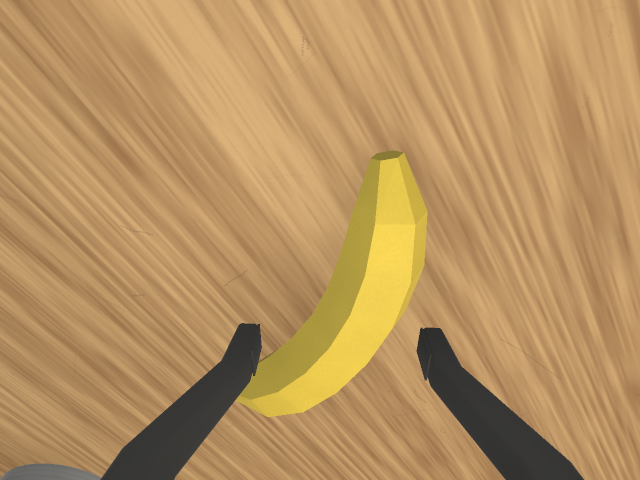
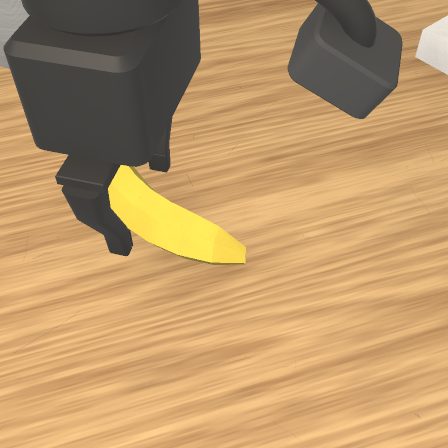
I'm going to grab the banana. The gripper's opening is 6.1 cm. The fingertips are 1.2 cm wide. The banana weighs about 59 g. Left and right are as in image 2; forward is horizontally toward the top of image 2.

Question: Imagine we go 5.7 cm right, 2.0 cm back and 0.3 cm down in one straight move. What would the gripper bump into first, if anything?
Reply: Nothing
